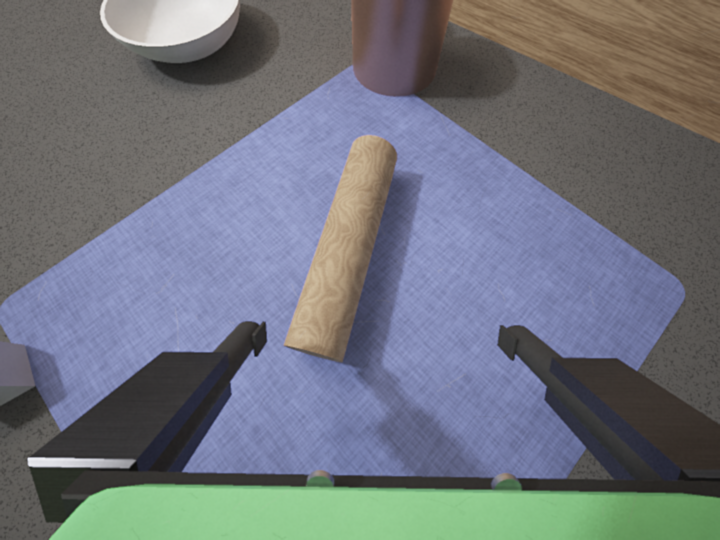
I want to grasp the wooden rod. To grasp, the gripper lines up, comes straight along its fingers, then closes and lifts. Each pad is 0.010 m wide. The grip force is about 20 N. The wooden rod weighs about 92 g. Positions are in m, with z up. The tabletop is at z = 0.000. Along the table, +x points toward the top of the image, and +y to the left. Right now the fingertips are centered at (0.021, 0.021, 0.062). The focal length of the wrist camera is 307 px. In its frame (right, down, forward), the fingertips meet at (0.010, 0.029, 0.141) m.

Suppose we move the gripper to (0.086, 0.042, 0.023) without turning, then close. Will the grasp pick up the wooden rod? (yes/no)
yes

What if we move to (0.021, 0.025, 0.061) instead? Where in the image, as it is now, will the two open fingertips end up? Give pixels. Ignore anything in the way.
(260, 331) and (490, 335)
